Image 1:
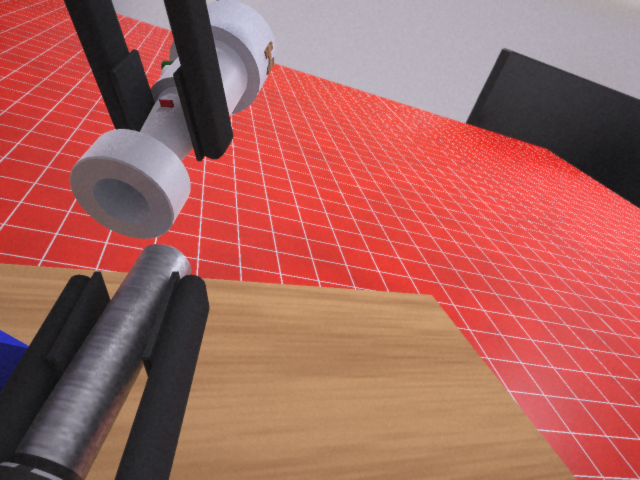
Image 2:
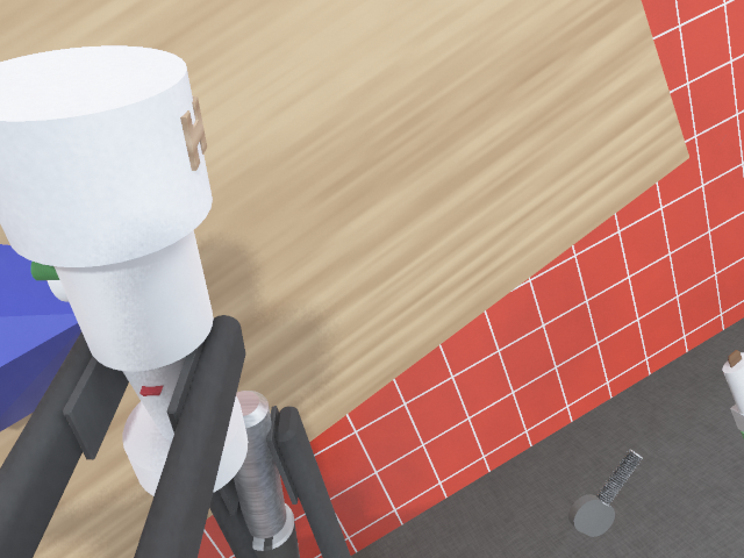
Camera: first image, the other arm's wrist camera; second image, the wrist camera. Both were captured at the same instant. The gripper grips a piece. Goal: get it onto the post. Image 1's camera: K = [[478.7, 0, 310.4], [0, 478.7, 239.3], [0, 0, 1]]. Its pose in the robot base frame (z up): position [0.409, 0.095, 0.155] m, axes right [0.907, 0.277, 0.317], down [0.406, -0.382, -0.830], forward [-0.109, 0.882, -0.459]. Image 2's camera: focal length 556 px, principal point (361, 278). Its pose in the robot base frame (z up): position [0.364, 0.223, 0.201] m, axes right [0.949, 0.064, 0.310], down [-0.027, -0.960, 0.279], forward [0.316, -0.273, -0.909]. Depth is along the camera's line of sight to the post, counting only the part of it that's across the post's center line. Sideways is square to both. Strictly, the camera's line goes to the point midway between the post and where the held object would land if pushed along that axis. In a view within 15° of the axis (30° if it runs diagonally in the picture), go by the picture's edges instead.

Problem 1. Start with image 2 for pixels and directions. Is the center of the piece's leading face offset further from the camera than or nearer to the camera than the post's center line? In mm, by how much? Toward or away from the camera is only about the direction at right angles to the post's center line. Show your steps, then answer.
Image 2: leading end at (193, 452), post at (242, 403)
Image 1: leading end at (121, 201), post at (169, 256)
Let g be the gap along the axis, d the offset away from image 2's camera, and s the offset to the right in image 2
s ≈ -10.6 mm
In image 2 it looks -6.2 mm out along the axis: 0.69 g + 0.73 d + 0.05 s = -6.2
In image 1 it looks 4.7 mm out along the axis: 0.8 g - 0.59 d + 0.12 s = 4.7
Solving: g = 1.0 mm, d = -8.7 mm
=> Nearer, 8.7 mm

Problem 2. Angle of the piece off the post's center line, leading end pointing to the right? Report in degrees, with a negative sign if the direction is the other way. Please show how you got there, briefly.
Leading end at (193, 452)
50 mm back along its center line: (114, 209)
If it were straight, that would be at (117, 201)
The difference has a component of 3.9 px to the left
At about 8.64 px/mm, that's 3.9 / 8.64 = 0.5 mm
Its back end leans asin(0.5 / 50) = 1° that way, so its leading end points to the right
=> 1

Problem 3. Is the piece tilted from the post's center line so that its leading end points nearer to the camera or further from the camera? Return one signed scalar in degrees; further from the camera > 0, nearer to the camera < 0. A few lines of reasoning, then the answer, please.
Leading end at (193, 452)
50 mm back along its center line: (114, 209)
If it were straight, that would be at (117, 201)
The difference has a component of 6.6 px nearer to the camera
At about 3.53 px/mm, that's 6.6 / 3.53 = 1.9 mm
Its back end leans asin(1.9 / 50) = 2° that way, so its leading end points further from the camera
=> 2

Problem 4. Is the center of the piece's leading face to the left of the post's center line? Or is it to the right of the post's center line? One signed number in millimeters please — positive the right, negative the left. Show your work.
Leading end at (193, 452), post at (242, 403)
Gap along the axis ≈ 1.0 mm
Pushed straight on, it lands at (194, 455)
Its miss has a component of 59.4 px to the left
Scale that way ≈ 5.58 px/mm
Offset = 59.4 / 5.58 = 10.6 mm
=> -10.6
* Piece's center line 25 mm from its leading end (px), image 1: (175, 126)
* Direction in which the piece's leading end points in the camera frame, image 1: [-0.20, 0.70, -0.68]
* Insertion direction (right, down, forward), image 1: [-0.20, 0.68, -0.71]
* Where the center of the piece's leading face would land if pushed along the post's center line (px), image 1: (118, 205)

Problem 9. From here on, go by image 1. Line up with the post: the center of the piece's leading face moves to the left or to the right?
Right

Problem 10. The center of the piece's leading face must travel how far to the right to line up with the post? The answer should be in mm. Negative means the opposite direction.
12.7
